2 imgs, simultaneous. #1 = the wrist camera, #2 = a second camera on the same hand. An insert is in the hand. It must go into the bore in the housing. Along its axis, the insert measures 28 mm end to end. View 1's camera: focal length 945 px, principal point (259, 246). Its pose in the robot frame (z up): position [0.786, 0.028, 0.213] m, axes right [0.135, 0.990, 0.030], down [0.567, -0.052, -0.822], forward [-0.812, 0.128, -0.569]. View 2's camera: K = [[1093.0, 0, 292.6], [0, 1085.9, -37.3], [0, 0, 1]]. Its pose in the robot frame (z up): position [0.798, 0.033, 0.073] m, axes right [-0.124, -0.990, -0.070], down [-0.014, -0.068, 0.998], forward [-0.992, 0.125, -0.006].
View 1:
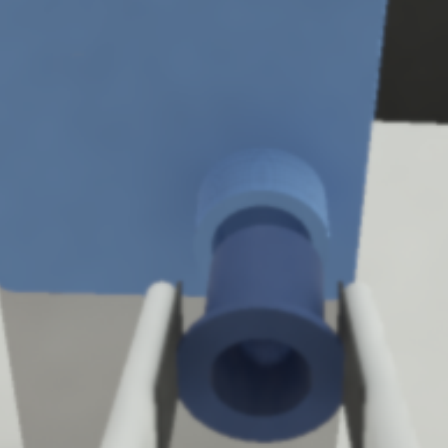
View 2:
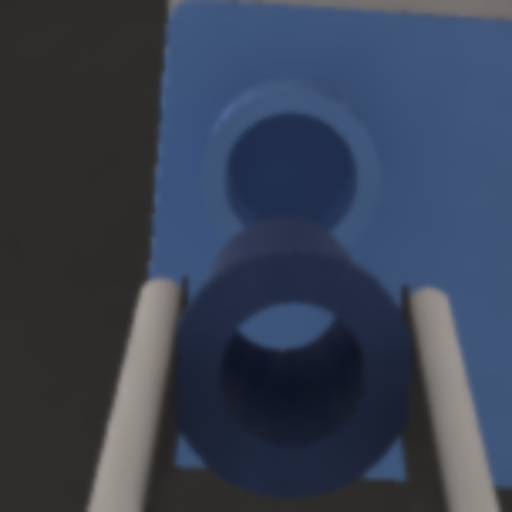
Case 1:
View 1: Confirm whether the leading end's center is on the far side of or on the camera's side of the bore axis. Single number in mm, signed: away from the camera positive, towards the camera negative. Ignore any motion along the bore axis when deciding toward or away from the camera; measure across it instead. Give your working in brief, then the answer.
Leading end at (266, 273), bore at (261, 248)
Gap along the axis ≈ 22.7 mm
Pushed straight in, it lands at (266, 203)
Its miss has a component of 44.5 px towards the camera
Scale that way ≈ 4.22 px/mm
Offset = 44.5 / 4.22 = 10.5 mm
Answer: -10.5
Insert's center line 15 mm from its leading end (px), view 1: (263, 326)
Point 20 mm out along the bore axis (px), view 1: (261, 310)
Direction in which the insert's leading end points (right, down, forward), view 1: [0.04, -0.55, 0.84]
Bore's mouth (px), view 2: (290, 178)
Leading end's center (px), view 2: (283, 291)
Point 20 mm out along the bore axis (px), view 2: (292, 207)
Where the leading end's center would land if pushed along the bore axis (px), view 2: (282, 247)
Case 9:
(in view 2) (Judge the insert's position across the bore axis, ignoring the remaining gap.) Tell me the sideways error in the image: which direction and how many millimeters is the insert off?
Left, 1.3 mm
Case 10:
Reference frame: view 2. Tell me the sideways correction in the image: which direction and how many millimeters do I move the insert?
Right, 1.3 mm
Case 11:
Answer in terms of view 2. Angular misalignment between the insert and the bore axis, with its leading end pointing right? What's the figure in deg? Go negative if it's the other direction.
-2
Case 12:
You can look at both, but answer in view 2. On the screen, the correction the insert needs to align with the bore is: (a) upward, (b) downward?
(a) upward
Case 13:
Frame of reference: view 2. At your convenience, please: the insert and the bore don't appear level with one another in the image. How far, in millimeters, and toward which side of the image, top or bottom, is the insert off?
Toward the bottom, 10.5 mm
